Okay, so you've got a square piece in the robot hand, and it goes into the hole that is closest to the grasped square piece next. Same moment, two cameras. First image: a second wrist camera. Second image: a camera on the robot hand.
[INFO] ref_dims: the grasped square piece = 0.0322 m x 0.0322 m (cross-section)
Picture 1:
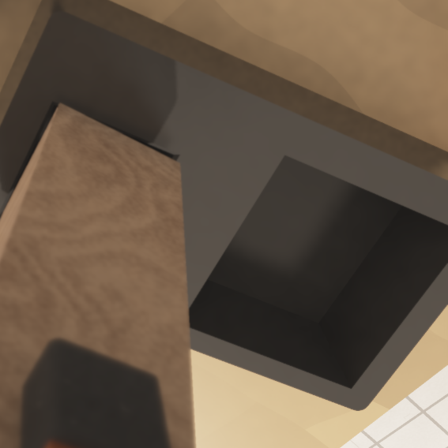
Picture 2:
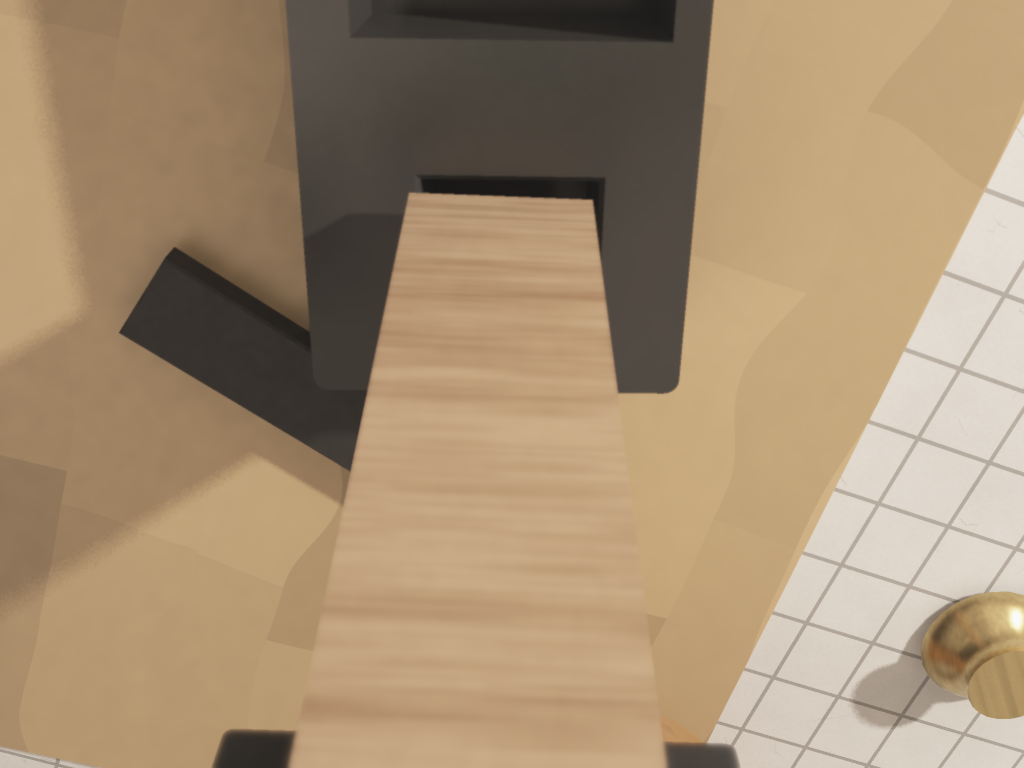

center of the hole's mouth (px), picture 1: (86, 186)
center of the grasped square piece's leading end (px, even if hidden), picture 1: (90, 185)
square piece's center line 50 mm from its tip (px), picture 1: (69, 284)
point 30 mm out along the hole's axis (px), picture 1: (93, 246)
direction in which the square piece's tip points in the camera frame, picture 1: [0.13, -0.38, 0.92]
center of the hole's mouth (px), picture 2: (508, 266)
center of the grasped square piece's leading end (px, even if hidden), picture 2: (498, 274)
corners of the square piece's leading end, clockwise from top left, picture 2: (416, 196), (584, 203), (572, 345), (418, 339)
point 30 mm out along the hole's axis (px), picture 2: (508, 329)
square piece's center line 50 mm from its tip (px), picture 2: (492, 437)
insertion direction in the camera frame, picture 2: [0.00, -0.44, 0.90]
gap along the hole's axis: 4 mm
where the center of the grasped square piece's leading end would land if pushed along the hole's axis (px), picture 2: (498, 267)
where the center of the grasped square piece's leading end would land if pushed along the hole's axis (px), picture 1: (89, 179)

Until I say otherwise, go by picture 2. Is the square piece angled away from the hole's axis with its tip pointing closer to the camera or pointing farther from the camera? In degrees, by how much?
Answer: closer, 8.2°

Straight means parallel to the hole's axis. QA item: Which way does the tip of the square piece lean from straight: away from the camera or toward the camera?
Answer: The tip leans 8.2° toward the camera.

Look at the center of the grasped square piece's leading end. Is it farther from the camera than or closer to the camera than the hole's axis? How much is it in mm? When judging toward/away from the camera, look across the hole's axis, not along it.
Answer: 0 mm

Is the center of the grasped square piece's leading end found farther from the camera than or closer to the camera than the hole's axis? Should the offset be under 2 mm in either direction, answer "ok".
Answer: ok

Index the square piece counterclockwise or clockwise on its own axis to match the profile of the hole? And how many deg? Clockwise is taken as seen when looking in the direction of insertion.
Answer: counterclockwise, 1.5°

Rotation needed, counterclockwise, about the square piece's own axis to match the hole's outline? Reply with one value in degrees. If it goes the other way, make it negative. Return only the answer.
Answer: 1.5

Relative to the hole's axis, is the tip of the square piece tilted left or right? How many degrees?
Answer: right, 0.3°

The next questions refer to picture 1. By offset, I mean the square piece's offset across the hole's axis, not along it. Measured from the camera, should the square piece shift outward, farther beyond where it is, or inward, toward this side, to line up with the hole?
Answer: Outward

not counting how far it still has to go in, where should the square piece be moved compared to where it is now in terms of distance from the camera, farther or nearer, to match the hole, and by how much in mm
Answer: farther, 2 mm

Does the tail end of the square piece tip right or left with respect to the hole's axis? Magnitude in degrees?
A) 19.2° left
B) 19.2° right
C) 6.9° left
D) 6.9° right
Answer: C
